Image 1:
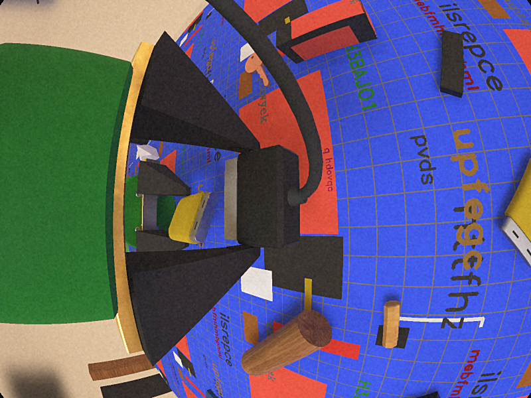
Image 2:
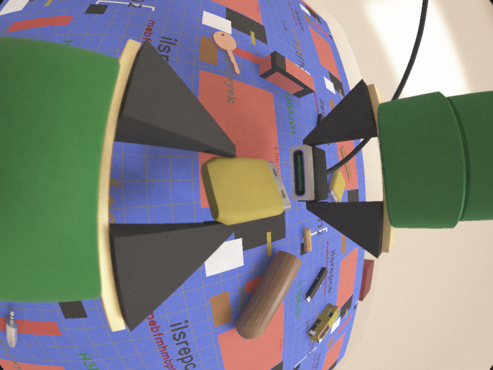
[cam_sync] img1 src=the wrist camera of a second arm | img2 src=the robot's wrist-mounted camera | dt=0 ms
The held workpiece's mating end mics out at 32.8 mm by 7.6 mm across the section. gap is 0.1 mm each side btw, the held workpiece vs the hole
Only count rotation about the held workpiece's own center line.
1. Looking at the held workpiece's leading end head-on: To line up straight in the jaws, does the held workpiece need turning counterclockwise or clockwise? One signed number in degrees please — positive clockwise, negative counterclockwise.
-23
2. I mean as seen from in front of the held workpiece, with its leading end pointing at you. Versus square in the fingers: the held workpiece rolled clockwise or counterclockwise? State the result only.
Clockwise
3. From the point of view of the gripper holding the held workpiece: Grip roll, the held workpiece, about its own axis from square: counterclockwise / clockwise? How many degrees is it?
Counterclockwise, 23°
